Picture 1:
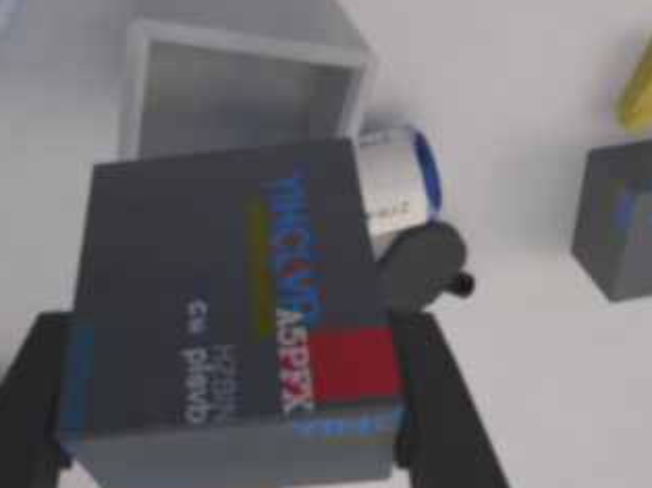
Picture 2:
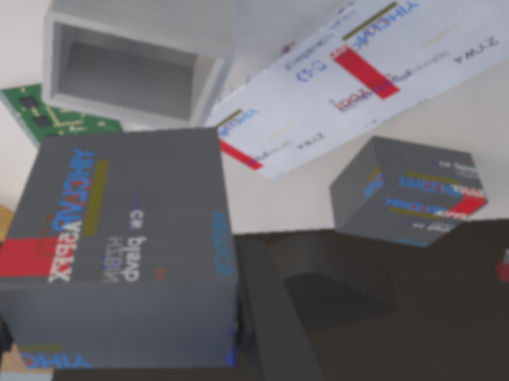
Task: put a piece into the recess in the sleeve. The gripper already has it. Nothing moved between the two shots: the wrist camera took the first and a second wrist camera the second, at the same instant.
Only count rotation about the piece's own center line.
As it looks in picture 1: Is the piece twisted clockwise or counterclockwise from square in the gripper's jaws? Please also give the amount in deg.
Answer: Counterclockwise, 6°
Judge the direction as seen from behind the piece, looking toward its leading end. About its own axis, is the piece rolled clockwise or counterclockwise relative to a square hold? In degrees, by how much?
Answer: Counterclockwise, 6°
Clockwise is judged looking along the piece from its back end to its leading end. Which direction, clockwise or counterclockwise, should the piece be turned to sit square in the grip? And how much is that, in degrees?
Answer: Clockwise, 6°
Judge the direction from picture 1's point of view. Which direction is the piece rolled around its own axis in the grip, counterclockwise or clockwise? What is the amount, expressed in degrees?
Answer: Counterclockwise, 6°
